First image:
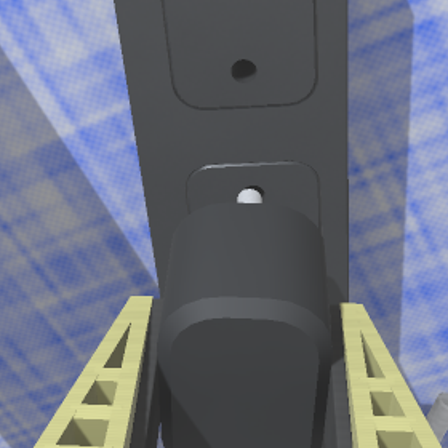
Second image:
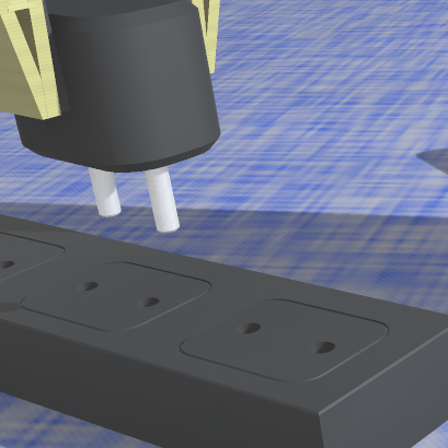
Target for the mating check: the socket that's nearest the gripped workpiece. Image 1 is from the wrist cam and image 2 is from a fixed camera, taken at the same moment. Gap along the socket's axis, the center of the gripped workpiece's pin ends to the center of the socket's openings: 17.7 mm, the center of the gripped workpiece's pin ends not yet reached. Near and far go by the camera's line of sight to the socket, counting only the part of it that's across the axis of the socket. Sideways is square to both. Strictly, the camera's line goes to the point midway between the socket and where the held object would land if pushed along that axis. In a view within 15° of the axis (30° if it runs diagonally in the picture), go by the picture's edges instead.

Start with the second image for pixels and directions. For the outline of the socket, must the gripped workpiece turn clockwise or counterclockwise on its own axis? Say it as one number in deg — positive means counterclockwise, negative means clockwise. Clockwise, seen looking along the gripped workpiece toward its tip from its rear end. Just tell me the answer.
5

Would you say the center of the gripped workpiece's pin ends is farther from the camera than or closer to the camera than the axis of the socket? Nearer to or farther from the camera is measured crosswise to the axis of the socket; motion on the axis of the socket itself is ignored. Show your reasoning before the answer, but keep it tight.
The second image: tip at (139, 222), socket at (116, 294)
The first image: tip at (248, 237), socket at (255, 231)
Let g be the gap along the axis, d the offset away from the second image's camera, and s the offset to the right in the second image
s ≈ 7.5 mm
In the second image it looks 13.2 mm out along the axis: 0.93 g + 0.36 d - 0.01 s = 13.2
In the first image it looks -1.4 mm across the axis (right is positive): -0.54 d - 0.84 s = -1.4
Solving: g = 17.8 mm, d = -9.1 mm
So: closer

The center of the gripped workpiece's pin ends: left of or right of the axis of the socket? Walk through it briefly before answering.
Tip at (139, 222), socket at (116, 294)
Gap along the axis ≈ 17.7 mm
Pushed straight in, it lands at (156, 303)
Its miss has a component of 37.8 px right
Scale that way ≈ 5.03 px/mm
Offset = 37.8 / 5.03 = 7.5 mm
So: right
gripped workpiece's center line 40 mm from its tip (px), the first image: (243, 395)
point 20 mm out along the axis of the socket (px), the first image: (254, 292)
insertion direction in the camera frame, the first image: [0.04, -0.58, 0.82]
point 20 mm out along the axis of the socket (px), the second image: (94, 203)
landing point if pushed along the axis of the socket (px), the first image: (249, 186)
